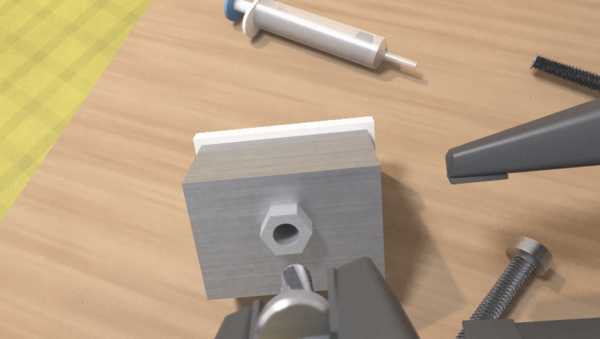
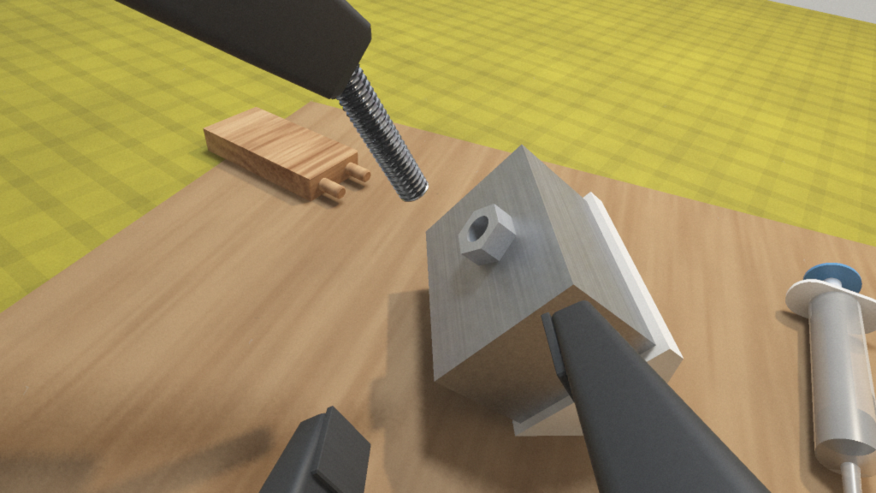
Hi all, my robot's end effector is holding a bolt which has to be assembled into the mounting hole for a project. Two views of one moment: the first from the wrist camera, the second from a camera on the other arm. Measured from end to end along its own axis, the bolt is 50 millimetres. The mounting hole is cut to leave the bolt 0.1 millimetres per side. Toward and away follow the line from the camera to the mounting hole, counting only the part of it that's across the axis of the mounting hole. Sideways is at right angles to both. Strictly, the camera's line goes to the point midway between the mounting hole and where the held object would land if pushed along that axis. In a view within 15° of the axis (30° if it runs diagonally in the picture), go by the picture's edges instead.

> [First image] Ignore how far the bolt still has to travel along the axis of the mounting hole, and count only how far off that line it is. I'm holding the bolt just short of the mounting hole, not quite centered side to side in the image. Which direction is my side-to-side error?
Rightward.

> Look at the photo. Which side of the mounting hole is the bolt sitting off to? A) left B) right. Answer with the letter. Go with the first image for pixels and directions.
B

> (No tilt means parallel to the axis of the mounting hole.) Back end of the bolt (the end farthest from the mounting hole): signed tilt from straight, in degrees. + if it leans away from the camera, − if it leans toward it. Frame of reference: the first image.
-23.7°
